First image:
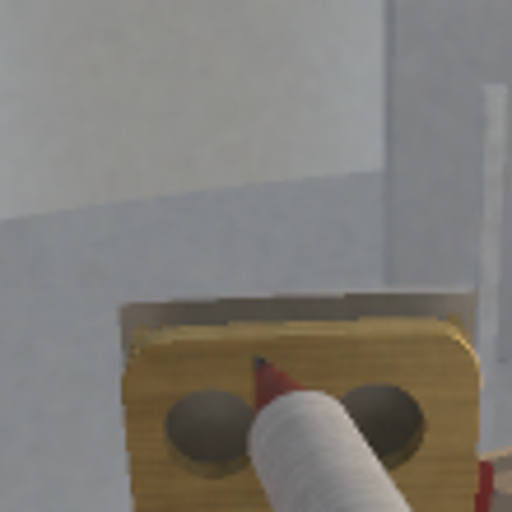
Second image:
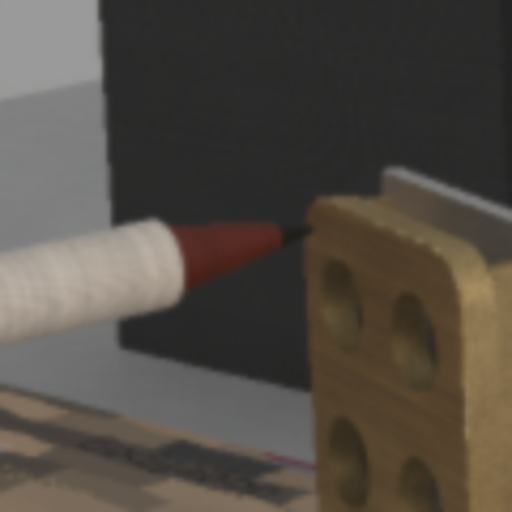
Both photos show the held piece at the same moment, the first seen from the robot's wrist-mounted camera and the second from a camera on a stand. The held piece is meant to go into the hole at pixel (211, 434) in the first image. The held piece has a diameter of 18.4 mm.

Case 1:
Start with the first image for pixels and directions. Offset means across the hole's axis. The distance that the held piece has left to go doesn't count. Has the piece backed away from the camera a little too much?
No
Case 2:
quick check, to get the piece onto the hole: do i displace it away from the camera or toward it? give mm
away from the camera, 22.0 mm
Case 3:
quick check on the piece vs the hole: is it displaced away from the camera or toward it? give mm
toward the camera, 22.0 mm
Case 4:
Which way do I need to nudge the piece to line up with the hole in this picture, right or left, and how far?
Left, 8.5 mm
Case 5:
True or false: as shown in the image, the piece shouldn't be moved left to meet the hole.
False
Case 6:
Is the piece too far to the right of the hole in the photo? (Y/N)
Y
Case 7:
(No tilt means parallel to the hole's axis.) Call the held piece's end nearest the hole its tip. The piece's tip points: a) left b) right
a
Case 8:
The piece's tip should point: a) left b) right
b
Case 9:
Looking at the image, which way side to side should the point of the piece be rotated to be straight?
Right
